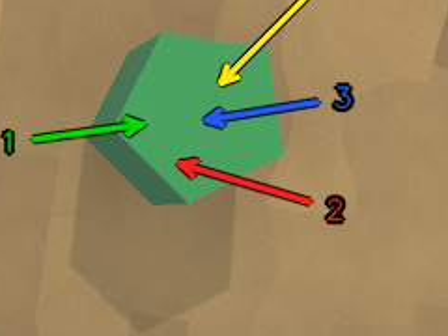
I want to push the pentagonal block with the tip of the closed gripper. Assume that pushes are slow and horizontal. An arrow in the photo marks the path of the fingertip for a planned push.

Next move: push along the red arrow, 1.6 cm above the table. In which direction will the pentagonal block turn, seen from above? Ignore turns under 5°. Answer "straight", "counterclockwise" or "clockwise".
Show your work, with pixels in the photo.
The push goes from (309, 201) to (180, 164).
In the photo, it goes mostly left.
The center of mass is at (183, 119). Projected to the push's height, it's at (188, 118).
The push's line passes below the center of mass.
Pushing left, below the center of mass, turns it clockwise.
Answer: clockwise
